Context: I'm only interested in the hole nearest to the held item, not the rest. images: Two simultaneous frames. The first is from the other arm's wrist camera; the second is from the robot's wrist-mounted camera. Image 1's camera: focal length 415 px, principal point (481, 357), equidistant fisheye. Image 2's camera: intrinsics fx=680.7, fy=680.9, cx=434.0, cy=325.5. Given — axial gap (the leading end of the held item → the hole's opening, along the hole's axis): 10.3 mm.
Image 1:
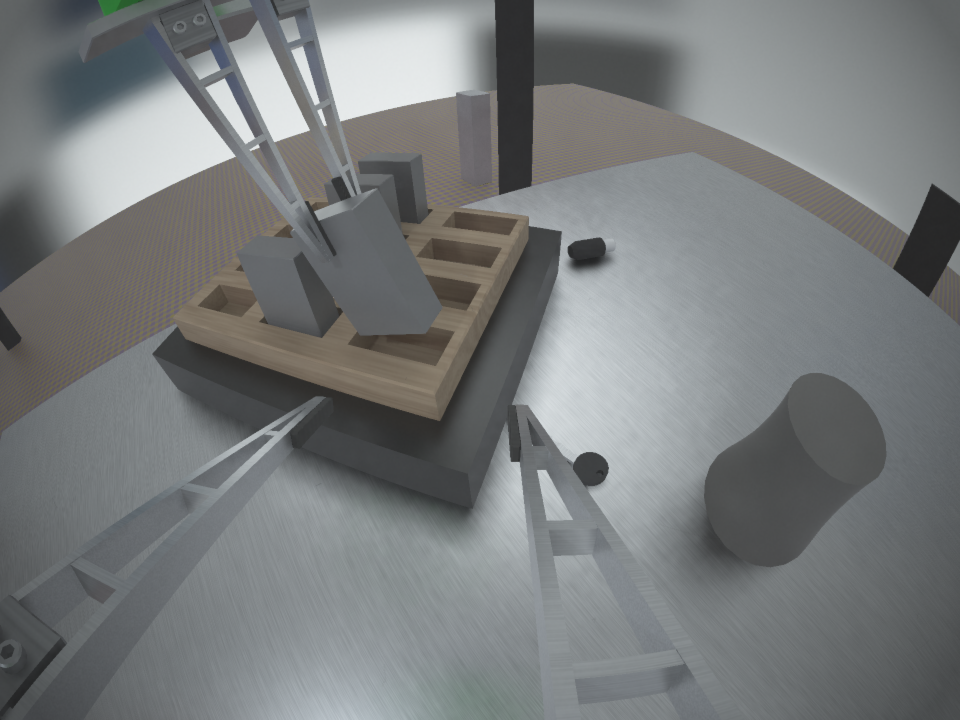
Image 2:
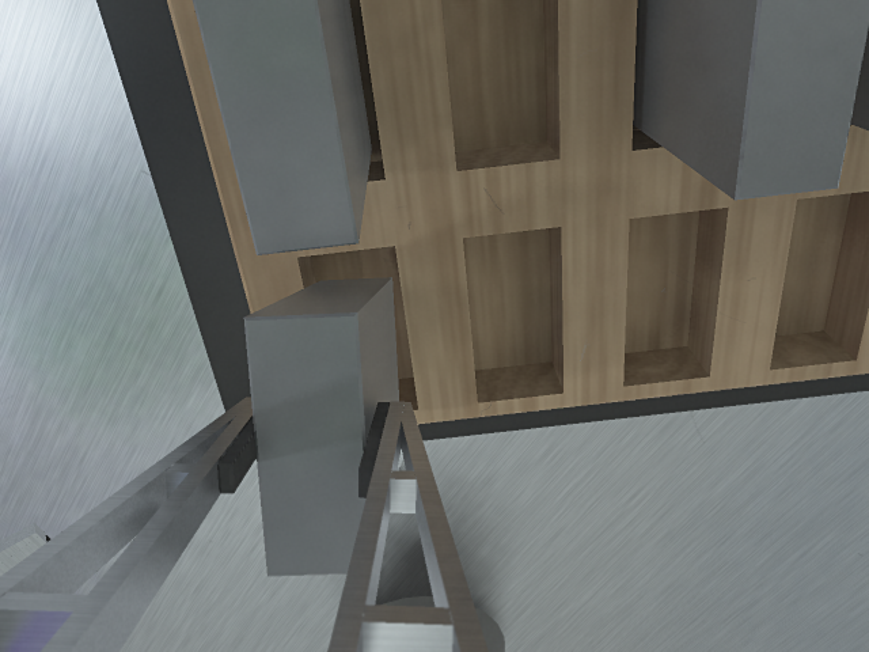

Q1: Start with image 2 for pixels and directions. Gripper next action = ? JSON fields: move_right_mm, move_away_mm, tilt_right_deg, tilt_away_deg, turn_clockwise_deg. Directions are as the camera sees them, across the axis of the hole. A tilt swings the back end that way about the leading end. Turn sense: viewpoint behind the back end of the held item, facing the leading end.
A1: {"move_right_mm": -0.8, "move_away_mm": -1.4, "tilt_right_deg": 6, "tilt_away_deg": 19, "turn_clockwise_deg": -4}
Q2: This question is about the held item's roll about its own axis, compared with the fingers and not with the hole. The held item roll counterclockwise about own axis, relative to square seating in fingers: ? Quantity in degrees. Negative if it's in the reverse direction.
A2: 4
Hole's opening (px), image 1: (400, 337)
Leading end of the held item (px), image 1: (399, 322)
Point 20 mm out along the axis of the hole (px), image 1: (393, 307)
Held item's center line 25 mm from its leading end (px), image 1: (374, 282)
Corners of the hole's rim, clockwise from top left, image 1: (370, 314), (454, 331), (435, 366), (347, 344)
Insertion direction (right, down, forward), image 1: [0.03, 0.68, 0.73]
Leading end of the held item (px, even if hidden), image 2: (362, 364)
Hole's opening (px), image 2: (361, 338)
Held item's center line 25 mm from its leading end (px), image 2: (347, 388)
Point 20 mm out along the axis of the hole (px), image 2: (357, 380)
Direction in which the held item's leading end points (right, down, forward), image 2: [0.02, -0.16, 0.99]
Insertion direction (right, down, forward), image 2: [-0.05, -0.48, 0.87]
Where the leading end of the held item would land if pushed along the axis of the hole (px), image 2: (364, 343)
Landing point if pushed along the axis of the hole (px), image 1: (403, 338)
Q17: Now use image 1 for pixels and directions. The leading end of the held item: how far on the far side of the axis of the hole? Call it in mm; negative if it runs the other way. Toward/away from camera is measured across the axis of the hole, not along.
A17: -0.6
